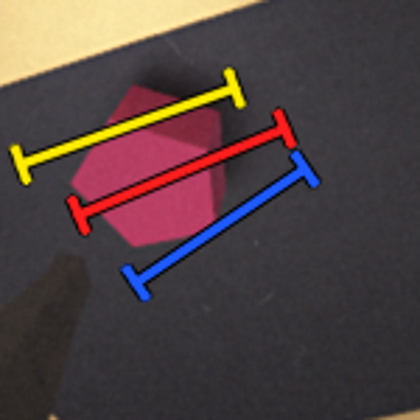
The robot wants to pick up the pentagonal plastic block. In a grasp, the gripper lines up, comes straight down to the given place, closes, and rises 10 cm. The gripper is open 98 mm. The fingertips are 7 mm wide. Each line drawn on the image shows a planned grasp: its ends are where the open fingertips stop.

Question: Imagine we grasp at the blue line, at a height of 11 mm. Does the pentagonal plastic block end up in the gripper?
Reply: No
